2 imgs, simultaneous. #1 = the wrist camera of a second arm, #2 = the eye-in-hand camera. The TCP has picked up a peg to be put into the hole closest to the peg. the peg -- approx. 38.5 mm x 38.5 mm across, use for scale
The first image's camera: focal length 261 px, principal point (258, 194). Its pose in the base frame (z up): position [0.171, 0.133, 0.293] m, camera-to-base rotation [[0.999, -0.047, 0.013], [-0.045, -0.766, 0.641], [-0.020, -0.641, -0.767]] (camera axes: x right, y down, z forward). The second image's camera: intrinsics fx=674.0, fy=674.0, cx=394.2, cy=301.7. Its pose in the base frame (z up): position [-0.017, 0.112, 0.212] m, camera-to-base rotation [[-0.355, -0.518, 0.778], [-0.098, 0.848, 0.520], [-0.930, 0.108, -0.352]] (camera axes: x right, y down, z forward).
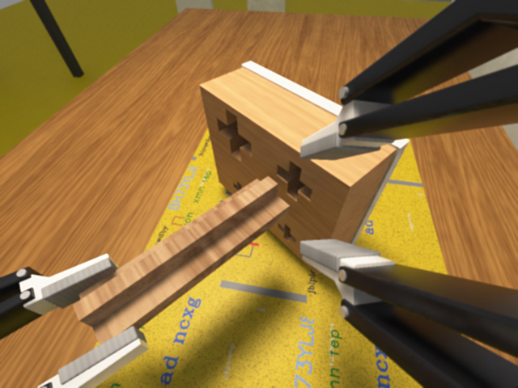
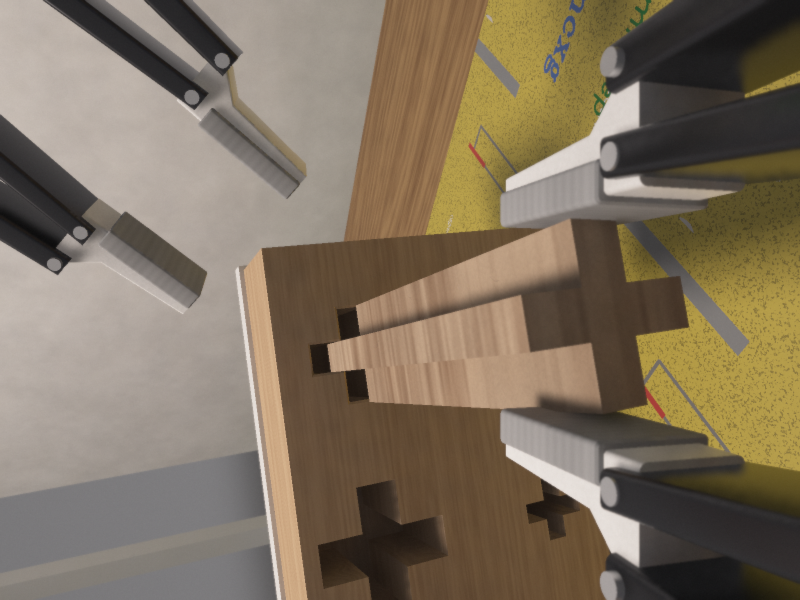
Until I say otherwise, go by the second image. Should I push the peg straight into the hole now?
Yes. It's lined up and straight, so guide it straight in.
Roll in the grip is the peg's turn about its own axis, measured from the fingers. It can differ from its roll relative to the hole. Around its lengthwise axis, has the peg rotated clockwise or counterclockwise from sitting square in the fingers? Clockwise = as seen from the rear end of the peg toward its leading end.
Counterclockwise
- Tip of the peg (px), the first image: (272, 195)
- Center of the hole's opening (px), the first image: (292, 181)
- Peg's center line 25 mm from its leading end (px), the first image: (249, 212)
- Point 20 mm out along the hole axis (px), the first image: (275, 193)
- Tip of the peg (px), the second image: (375, 351)
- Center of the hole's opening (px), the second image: (357, 353)
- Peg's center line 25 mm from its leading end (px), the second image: (397, 347)
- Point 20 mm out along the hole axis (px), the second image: (371, 350)
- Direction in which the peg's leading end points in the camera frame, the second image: [-0.34, 0.12, 0.93]
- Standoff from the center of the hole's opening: 23 mm
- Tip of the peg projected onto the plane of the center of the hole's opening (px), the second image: (358, 354)
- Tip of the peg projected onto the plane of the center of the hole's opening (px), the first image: (292, 181)
